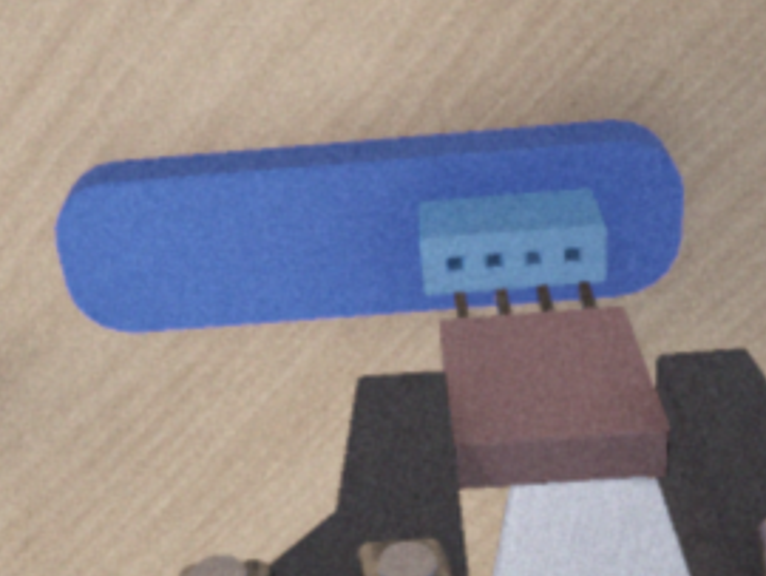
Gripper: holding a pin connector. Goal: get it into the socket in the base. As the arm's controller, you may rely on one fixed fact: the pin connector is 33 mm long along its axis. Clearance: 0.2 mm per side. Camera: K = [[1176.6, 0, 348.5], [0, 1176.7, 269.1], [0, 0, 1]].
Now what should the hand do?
It's lined up and straight, so guide it straight in.
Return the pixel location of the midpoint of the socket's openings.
[514, 260]
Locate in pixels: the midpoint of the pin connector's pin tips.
[521, 291]
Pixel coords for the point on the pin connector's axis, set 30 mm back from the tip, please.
[557, 442]
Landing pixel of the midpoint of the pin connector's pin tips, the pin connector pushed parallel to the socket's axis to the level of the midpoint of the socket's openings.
[514, 261]
